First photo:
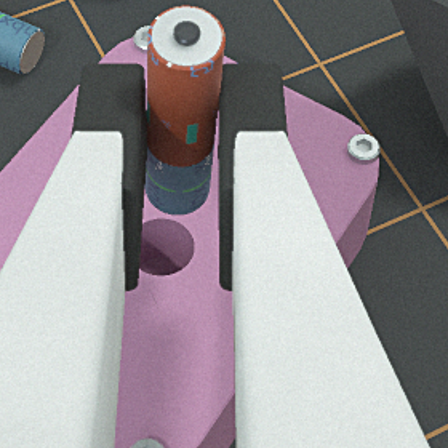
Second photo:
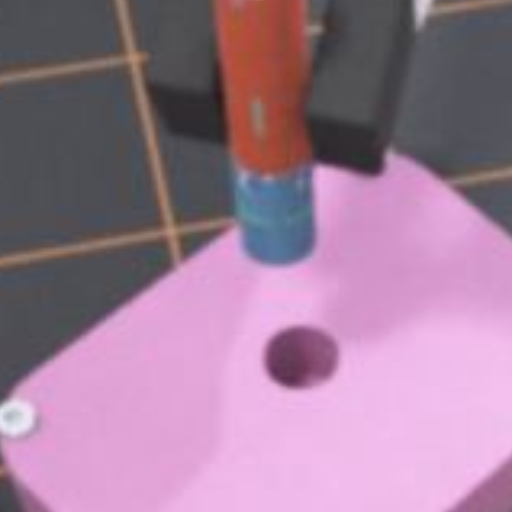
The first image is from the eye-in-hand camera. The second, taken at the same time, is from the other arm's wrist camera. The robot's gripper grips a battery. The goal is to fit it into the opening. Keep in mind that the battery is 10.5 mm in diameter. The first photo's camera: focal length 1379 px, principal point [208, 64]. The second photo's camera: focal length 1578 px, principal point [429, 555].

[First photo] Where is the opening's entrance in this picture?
[161, 246]

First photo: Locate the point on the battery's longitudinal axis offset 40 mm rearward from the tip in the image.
[185, 52]

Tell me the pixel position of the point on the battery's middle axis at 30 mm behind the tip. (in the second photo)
[265, 64]

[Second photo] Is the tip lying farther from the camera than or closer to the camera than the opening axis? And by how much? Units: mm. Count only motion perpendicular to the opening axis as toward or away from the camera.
Farther, 3.6 mm

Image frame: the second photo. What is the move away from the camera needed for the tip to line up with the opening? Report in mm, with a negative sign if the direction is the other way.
-3.6

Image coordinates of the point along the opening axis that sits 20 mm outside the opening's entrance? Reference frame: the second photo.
[294, 274]

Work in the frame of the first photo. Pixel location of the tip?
[177, 187]

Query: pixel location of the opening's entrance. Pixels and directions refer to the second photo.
[301, 357]

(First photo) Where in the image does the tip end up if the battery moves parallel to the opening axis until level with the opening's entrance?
[177, 260]

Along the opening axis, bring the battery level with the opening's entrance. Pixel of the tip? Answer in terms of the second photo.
[287, 338]

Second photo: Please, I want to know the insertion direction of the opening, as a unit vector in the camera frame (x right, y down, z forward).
[-0.03, 0.46, 0.89]

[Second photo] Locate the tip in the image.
[278, 241]

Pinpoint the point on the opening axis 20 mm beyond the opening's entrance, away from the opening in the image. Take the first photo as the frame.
[160, 182]

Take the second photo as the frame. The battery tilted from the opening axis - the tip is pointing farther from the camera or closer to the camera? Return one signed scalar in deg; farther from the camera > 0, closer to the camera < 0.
-7

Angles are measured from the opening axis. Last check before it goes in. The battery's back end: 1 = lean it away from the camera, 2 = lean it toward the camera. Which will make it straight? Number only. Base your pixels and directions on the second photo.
2

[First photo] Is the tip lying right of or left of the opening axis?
Right

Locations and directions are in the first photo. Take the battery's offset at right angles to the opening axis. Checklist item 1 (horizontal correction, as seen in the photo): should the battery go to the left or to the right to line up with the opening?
Left
